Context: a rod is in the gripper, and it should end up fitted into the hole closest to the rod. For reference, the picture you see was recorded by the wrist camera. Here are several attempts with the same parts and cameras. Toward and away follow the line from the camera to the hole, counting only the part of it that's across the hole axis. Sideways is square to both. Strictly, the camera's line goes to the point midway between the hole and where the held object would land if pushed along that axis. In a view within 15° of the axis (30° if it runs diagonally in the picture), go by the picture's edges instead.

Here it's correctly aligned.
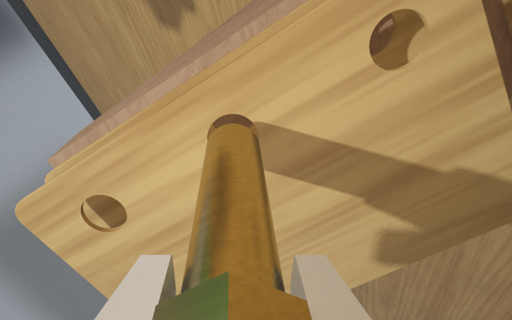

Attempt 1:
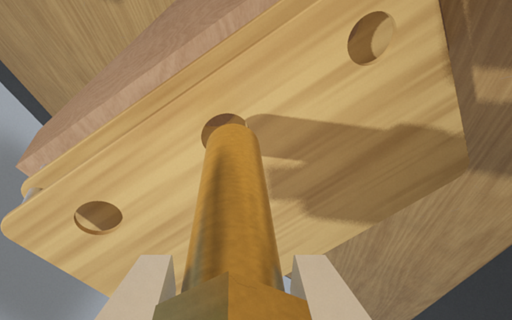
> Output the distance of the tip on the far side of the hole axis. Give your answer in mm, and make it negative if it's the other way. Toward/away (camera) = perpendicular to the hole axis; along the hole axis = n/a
-2.4
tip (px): x=232, y=148
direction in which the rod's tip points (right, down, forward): [0.00, -0.44, 0.90]

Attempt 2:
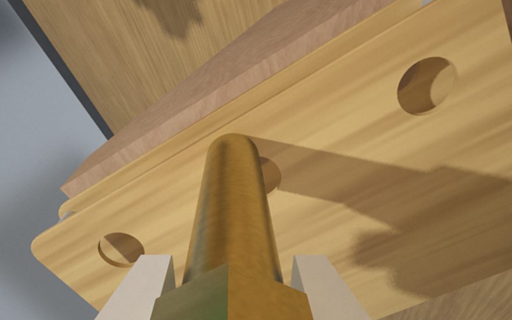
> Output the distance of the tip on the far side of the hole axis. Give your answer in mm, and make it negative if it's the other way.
-7.7
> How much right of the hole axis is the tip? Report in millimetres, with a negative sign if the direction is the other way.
-6.0
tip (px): x=232, y=158
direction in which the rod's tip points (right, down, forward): [0.00, -0.38, 0.92]

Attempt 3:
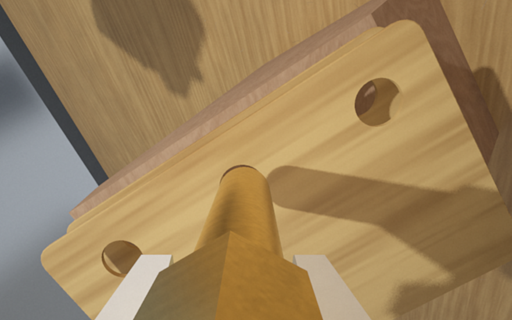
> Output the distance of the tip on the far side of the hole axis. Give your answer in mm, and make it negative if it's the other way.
-3.9
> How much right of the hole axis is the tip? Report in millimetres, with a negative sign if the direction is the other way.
0.6
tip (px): x=244, y=192
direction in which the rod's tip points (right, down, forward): [0.06, -0.16, 0.99]

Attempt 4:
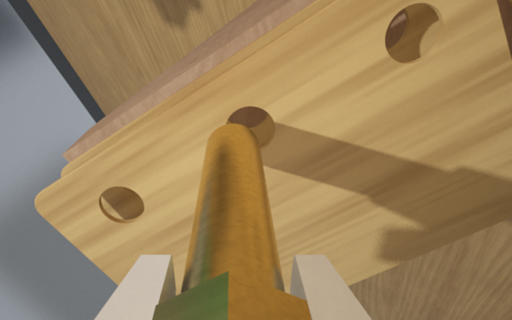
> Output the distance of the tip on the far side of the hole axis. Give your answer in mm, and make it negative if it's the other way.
0.9
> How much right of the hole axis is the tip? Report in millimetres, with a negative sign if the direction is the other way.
-5.2
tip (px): x=232, y=148
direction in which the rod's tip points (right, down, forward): [0.00, -0.44, 0.90]

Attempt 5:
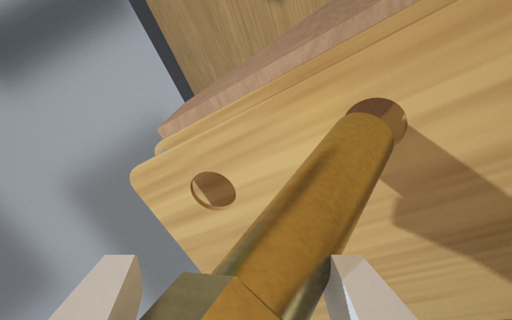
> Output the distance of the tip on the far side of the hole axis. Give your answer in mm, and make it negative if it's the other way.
1.2
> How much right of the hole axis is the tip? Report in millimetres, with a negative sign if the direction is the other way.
-3.4
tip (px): x=361, y=140
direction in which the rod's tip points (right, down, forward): [0.56, -0.49, 0.67]

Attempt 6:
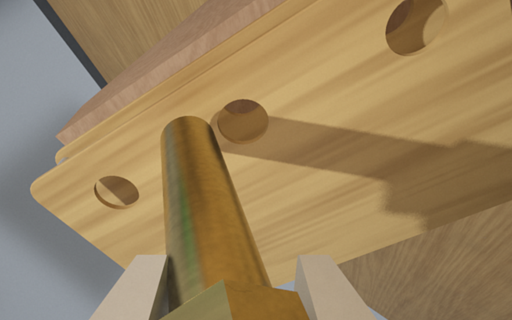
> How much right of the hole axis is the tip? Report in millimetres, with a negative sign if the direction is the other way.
-15.0
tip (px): x=188, y=141
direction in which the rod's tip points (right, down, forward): [-0.21, -0.49, 0.85]

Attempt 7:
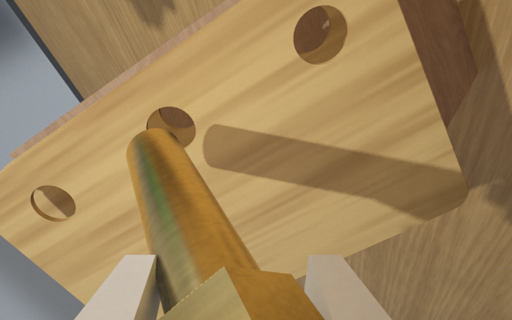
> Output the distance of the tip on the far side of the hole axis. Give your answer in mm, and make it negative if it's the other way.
1.6
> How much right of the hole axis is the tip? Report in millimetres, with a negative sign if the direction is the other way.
-1.3
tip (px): x=154, y=154
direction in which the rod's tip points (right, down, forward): [-0.37, -0.41, 0.83]
